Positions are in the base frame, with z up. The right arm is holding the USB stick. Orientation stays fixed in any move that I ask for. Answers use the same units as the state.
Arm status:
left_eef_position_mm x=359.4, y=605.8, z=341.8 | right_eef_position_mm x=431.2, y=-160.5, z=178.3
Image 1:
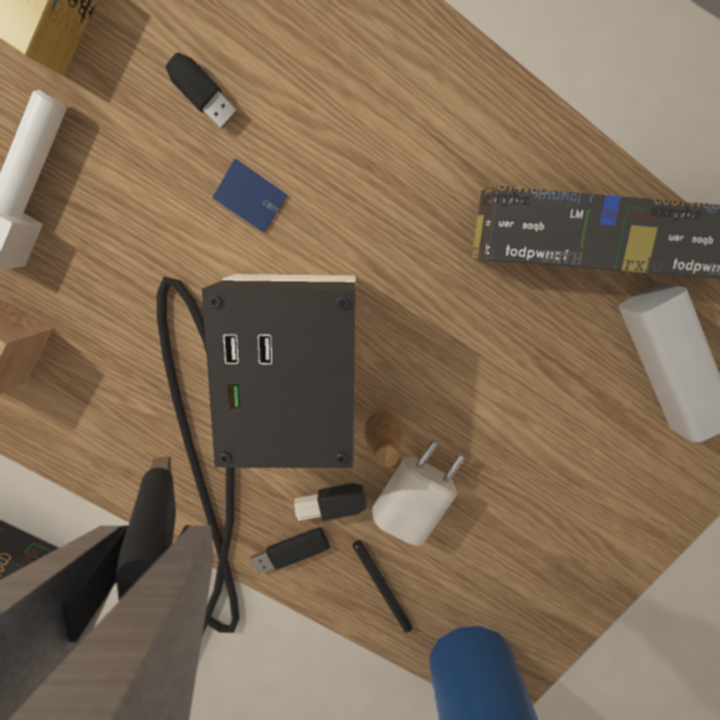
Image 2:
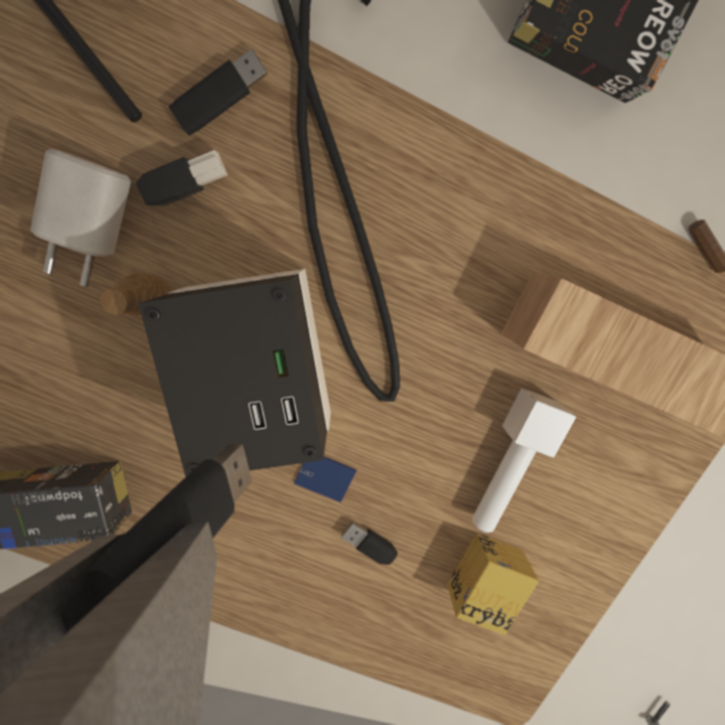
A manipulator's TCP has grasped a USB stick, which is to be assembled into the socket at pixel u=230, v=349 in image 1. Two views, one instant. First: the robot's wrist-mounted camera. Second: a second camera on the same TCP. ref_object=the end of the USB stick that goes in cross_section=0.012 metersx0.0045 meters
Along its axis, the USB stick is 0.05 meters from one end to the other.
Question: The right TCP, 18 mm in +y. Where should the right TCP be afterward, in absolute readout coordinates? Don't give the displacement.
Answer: x=431.2, y=-142.5, z=178.3
